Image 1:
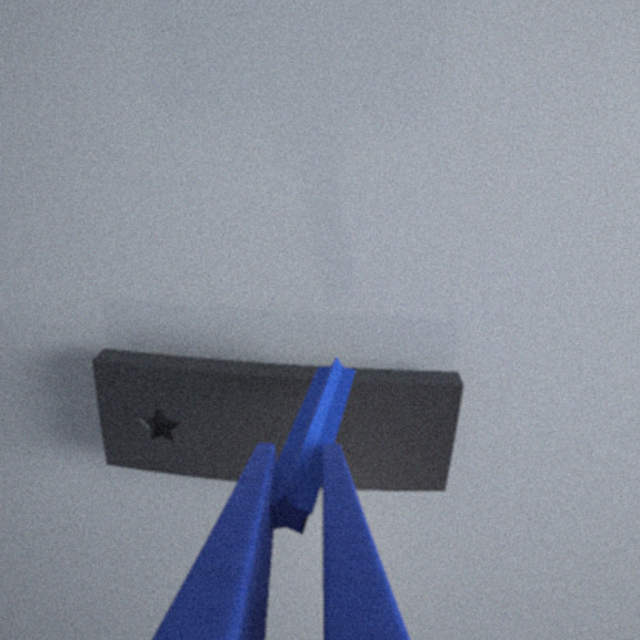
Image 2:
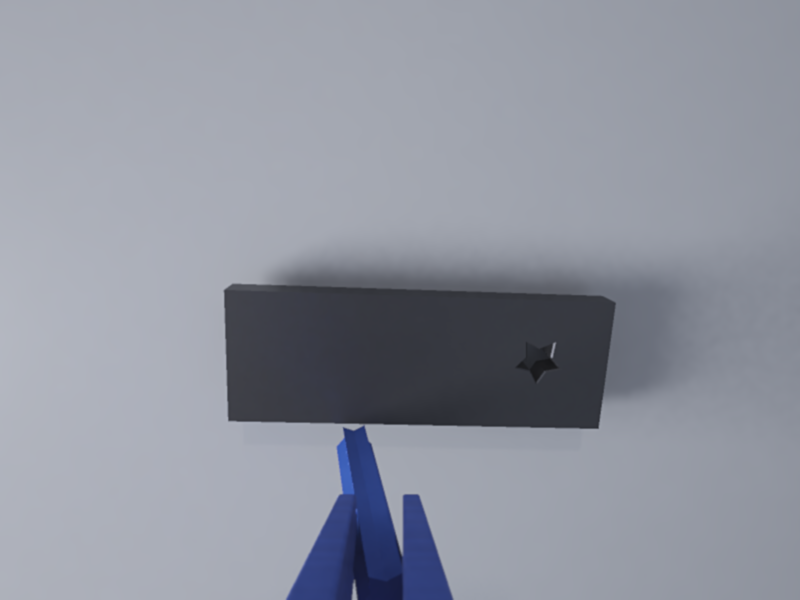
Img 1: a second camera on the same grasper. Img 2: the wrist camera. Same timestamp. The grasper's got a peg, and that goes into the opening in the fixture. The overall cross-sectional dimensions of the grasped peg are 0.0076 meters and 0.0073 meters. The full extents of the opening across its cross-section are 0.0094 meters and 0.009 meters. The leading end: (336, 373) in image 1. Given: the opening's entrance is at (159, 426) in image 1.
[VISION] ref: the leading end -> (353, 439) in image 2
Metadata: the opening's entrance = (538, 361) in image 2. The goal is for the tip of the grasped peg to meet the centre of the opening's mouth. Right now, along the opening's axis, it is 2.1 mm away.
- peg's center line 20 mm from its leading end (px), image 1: (318, 424)
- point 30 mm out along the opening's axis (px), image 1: (114, 507)
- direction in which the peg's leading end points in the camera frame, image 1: [0.18, -0.23, 0.96]
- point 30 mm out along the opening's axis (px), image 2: (594, 424)
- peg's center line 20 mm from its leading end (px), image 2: (364, 491)
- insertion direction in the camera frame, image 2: [-0.04, -0.22, 0.97]
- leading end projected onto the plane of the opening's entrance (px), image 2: (354, 435)
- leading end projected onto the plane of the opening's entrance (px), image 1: (336, 369)

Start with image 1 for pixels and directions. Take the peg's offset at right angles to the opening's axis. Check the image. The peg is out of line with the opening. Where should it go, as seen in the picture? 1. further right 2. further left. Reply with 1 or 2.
2

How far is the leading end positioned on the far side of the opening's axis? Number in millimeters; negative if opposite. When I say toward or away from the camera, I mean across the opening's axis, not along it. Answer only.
-28.7

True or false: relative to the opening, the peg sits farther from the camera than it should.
False

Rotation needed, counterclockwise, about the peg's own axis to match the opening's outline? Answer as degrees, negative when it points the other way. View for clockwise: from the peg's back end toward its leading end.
-2.4

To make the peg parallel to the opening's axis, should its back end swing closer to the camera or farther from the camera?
closer

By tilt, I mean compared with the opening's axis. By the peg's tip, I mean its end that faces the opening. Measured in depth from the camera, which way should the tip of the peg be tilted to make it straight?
Away from the camera

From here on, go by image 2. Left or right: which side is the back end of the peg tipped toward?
Right

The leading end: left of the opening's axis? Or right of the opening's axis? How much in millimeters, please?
42.9 mm left
